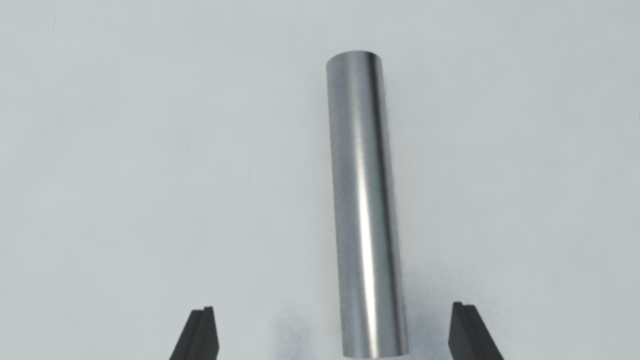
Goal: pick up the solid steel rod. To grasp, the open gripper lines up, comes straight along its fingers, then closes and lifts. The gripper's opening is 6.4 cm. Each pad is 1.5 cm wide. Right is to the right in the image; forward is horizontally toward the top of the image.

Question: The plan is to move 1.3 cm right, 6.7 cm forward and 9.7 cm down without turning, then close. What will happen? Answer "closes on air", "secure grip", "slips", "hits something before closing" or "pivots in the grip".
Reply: secure grip

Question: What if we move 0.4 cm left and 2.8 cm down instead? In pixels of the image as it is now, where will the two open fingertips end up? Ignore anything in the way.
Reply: [223, 322] and [414, 318]

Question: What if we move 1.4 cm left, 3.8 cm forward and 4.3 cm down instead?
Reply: [213, 217] and [378, 213]

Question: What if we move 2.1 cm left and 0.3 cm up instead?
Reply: [137, 327] and [374, 323]

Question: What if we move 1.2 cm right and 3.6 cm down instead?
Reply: [274, 321] and [457, 318]
